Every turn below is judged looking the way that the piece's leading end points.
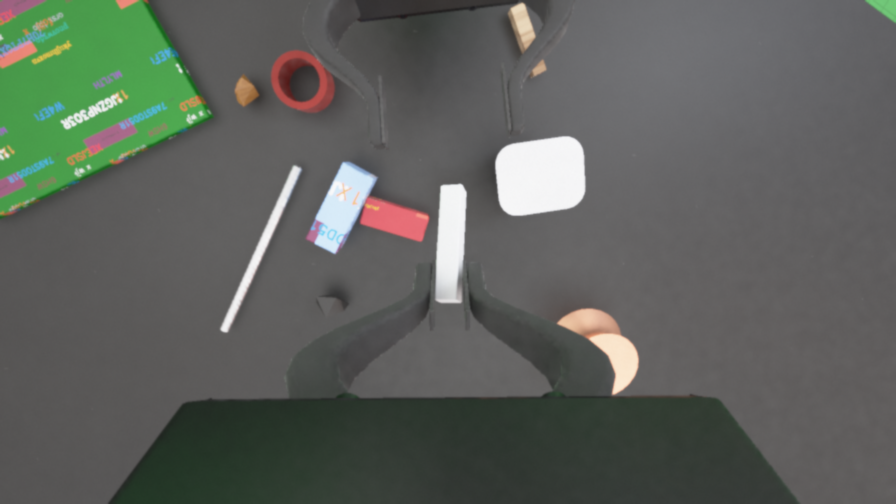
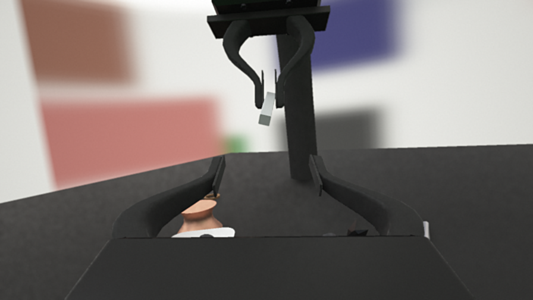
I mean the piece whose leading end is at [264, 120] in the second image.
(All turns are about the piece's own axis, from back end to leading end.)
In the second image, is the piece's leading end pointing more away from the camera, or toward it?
toward
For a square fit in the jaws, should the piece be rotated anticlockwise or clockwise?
clockwise
